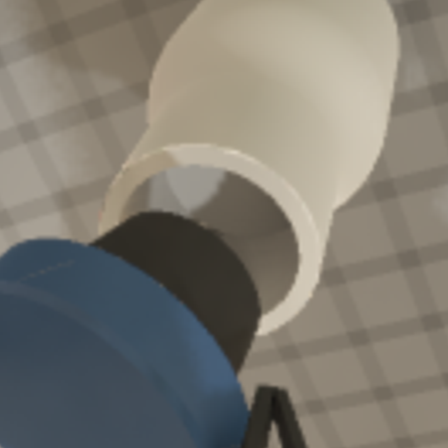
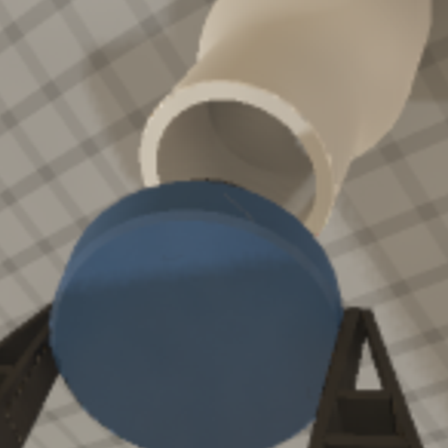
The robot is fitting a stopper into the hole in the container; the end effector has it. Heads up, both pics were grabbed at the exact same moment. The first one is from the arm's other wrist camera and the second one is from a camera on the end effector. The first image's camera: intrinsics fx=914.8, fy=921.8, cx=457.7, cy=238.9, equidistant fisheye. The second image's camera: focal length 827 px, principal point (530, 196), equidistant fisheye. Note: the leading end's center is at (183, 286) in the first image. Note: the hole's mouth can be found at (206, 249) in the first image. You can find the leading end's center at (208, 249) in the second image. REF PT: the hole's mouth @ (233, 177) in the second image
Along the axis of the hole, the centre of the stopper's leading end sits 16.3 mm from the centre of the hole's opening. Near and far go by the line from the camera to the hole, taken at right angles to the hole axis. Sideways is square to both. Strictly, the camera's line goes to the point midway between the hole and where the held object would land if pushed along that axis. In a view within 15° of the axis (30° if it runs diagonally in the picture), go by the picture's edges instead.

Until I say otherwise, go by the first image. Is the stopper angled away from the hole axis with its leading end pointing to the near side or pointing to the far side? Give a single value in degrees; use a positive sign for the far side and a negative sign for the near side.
-10
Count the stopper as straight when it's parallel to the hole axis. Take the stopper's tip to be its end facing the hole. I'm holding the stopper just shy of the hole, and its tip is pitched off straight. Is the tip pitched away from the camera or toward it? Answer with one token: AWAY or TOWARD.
TOWARD
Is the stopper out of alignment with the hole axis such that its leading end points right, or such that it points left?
right
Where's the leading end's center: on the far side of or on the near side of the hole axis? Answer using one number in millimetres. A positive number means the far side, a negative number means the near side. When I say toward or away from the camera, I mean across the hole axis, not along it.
-4.2
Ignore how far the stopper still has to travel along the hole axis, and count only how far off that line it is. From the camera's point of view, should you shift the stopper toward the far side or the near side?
The far side
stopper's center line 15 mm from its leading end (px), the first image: (129, 350)
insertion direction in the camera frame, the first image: [0.00, -0.53, 0.85]
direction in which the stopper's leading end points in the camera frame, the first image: [0.29, -0.54, 0.79]
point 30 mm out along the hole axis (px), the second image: (176, 276)
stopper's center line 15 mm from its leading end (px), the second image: (202, 296)
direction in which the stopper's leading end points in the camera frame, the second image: [-0.28, -0.42, 0.86]
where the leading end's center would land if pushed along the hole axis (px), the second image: (236, 198)
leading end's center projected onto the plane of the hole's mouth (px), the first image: (208, 227)
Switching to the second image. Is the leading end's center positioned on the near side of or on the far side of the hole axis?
far side
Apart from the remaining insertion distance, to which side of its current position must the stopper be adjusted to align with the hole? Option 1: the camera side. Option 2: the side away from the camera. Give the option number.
1
